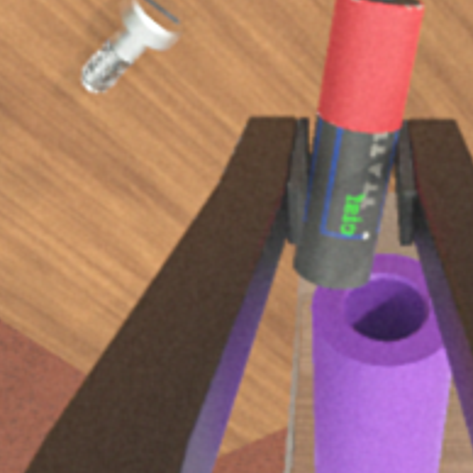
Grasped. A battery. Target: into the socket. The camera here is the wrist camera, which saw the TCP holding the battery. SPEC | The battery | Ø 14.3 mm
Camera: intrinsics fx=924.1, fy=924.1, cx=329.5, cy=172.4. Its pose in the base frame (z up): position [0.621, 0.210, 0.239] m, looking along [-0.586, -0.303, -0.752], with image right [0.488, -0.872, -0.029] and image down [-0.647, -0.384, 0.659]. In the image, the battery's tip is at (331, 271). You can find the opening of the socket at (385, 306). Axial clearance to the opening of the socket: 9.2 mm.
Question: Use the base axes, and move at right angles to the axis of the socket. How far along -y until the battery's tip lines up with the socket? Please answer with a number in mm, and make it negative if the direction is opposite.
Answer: 9
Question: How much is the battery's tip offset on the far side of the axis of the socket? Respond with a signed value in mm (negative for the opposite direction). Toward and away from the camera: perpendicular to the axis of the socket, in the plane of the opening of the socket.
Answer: 0
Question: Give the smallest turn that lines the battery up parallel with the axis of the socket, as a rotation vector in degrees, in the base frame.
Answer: [10, -17, 9]
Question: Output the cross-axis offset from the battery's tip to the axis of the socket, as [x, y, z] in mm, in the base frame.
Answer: [4.9, -8.7, 0.2]
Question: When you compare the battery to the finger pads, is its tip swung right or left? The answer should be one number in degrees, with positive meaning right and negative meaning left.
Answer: -9
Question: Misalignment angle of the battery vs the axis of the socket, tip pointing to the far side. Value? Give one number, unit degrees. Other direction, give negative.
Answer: -20
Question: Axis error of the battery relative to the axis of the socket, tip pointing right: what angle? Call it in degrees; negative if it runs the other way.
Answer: -8
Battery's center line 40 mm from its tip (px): (370, 55)
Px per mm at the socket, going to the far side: 4.1
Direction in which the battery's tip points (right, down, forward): [-0.16, 0.92, 0.36]
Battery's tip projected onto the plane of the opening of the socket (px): (331, 304)
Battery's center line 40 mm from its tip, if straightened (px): (330, 90)
